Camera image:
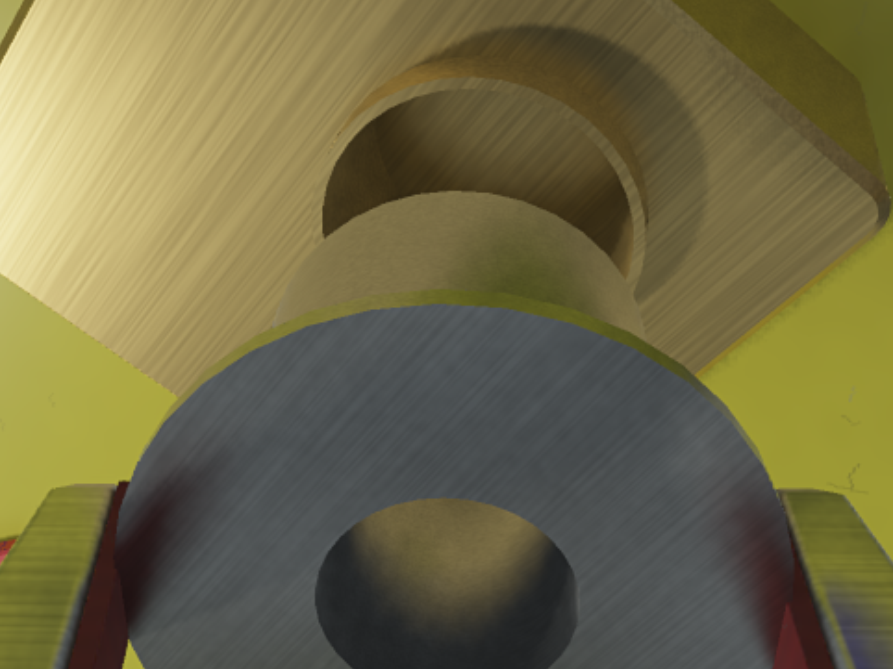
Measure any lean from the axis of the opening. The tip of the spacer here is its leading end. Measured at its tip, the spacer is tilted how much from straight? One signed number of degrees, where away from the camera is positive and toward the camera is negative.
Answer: +7°
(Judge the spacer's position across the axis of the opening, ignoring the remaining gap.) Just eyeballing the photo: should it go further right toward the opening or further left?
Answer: It should go further left.
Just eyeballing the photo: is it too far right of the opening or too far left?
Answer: It's too far right.
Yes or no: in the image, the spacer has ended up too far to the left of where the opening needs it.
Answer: No
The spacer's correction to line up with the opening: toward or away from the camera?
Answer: Away
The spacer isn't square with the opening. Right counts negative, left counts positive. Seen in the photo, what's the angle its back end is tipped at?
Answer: -6°
